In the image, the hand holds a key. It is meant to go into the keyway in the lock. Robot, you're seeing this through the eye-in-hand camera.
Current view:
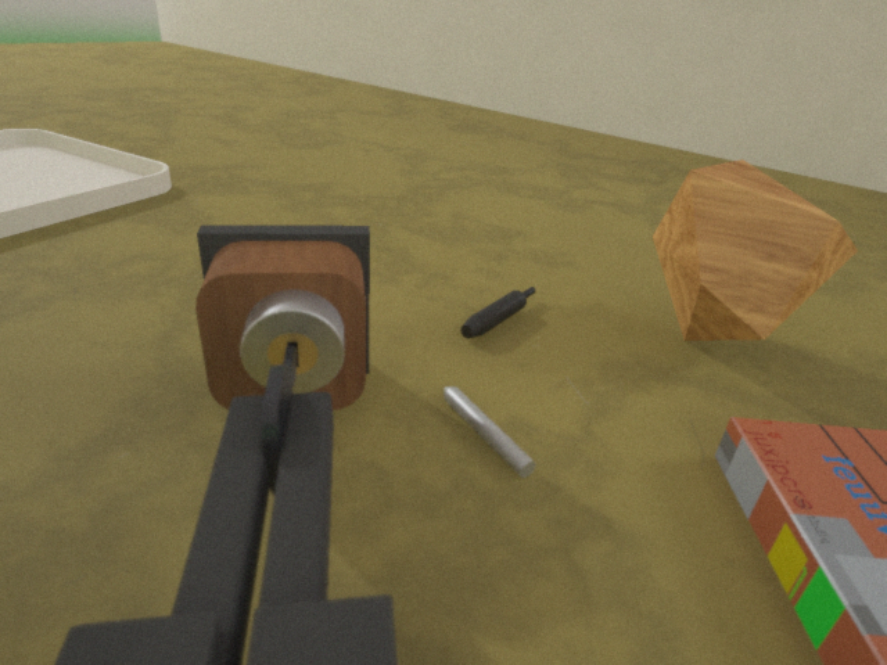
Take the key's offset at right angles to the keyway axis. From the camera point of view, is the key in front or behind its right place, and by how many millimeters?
In front, 0.8 mm
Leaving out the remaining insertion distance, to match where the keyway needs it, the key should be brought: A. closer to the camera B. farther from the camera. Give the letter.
B
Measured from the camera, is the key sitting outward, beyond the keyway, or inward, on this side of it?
Inward
